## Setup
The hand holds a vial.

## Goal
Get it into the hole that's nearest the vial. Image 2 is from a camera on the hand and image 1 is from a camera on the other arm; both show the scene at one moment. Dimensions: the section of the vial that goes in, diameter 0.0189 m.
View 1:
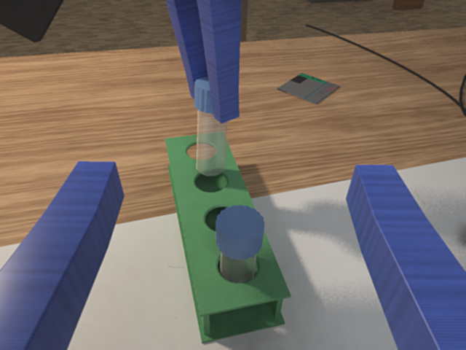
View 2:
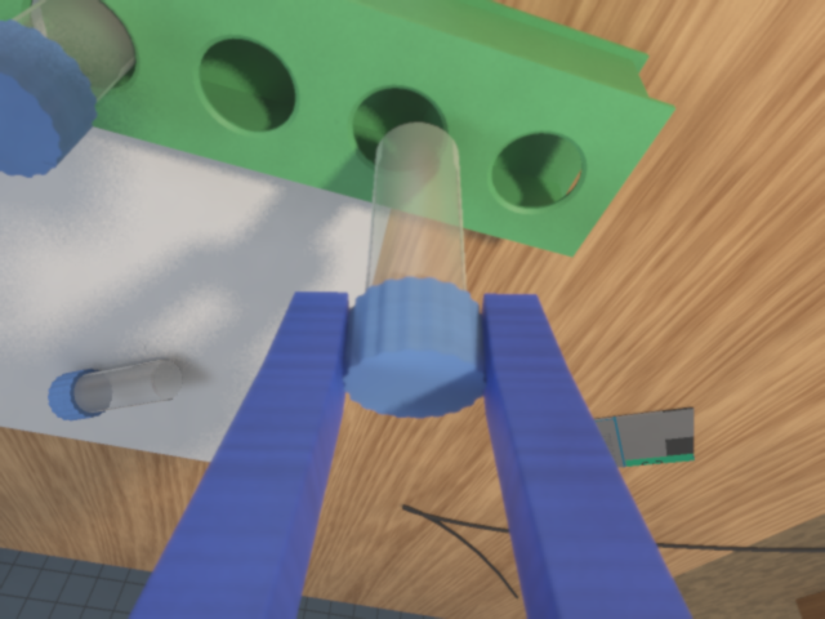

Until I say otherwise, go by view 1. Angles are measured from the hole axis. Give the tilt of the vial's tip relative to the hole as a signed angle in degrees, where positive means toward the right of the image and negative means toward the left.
-3°
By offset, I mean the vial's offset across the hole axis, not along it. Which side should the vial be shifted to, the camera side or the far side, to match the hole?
The camera side, 5.4 mm.
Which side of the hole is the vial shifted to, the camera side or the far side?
The far side, 5.4 mm.
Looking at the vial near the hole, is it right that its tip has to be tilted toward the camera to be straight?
No
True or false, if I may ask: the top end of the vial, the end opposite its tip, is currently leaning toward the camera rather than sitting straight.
False
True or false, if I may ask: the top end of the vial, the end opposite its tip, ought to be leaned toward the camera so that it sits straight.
True
